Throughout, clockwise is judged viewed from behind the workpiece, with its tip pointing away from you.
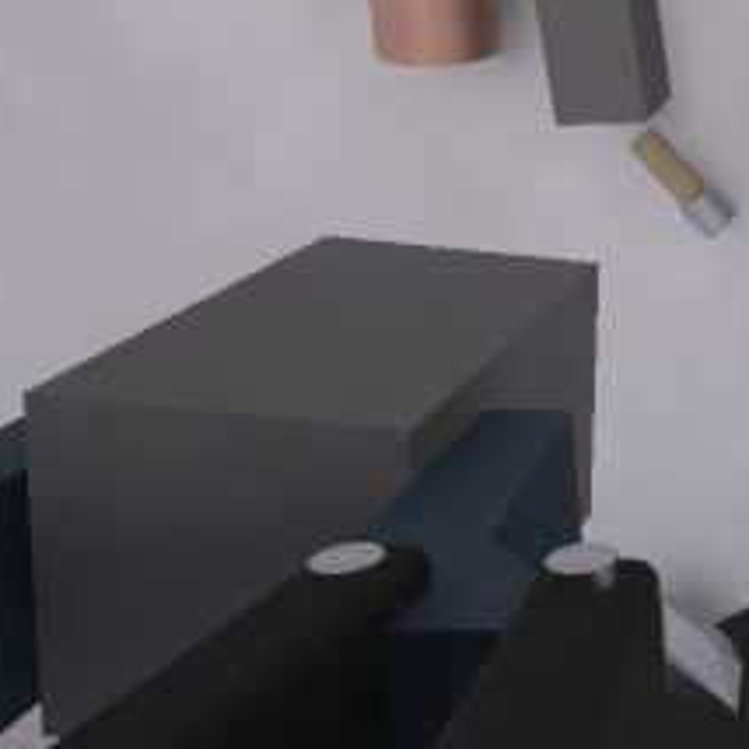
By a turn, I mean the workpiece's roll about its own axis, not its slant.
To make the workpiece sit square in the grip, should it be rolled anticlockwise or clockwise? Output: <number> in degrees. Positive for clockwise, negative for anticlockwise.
-6
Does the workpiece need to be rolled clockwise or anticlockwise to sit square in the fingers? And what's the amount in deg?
6 degrees anticlockwise
